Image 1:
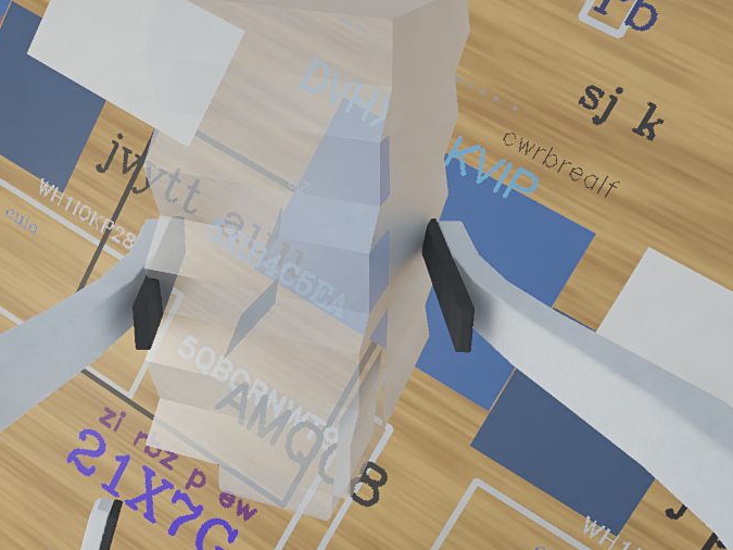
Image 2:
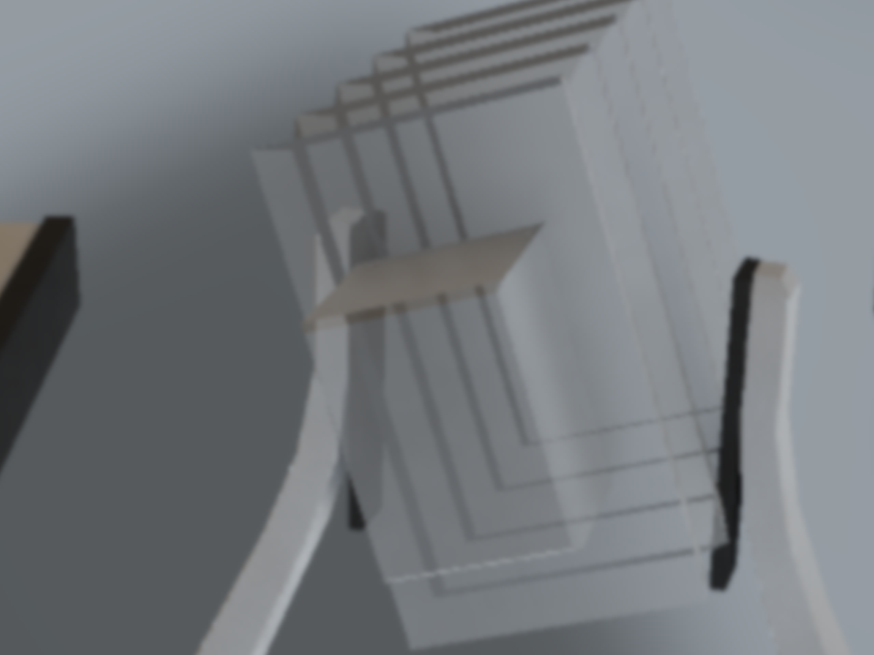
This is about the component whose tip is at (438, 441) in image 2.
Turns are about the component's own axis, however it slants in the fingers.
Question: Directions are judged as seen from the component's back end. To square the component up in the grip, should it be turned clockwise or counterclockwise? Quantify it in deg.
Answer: Counterclockwise, 19 degrees

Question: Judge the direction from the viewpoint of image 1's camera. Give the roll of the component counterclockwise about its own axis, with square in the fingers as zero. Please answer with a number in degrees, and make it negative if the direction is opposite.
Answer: -19

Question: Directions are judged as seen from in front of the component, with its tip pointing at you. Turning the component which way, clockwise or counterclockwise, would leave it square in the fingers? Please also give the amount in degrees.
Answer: Clockwise, 19 degrees

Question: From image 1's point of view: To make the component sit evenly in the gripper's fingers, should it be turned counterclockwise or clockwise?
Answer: Counterclockwise
